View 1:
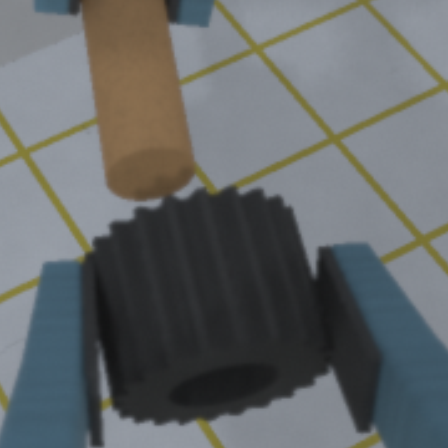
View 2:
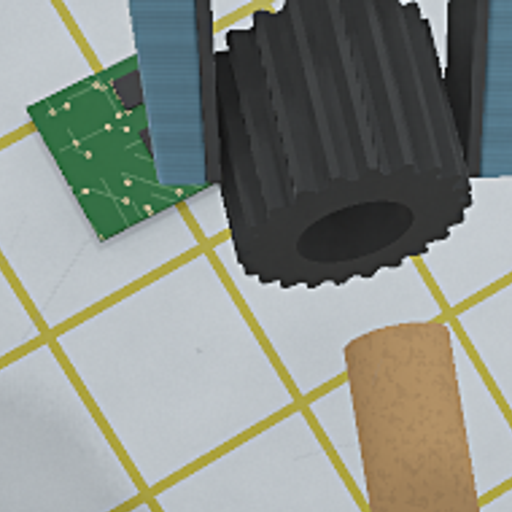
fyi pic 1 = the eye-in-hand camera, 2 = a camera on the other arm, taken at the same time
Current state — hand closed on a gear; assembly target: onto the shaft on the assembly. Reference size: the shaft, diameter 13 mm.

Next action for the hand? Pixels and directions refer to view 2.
Tilt the gear's tail end 4.3° right, pivoting on its leading end. Shift the gear 0.27 cm right and 0.24 cm farther from the camera. Then guide it straight on.
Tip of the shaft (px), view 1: (150,175)
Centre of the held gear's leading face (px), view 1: (188,245)
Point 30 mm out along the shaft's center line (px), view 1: (182,366)
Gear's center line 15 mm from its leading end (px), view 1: (213,345)
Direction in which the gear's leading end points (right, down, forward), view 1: [-0.17, -0.91, 0.38]
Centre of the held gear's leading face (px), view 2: (354,233)
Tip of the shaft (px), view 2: (396,341)
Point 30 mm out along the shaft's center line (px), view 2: (355,101)
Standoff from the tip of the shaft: 1.31 cm
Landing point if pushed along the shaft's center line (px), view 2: (372,340)
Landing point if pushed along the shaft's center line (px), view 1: (174,166)

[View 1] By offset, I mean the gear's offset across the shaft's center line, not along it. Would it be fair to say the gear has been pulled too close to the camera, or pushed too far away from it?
pulled

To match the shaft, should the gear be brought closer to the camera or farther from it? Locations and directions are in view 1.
Farther

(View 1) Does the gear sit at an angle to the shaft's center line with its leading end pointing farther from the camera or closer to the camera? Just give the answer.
Closer

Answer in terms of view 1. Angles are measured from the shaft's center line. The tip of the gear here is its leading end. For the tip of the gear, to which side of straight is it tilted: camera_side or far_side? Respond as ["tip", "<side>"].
["tip", "camera_side"]
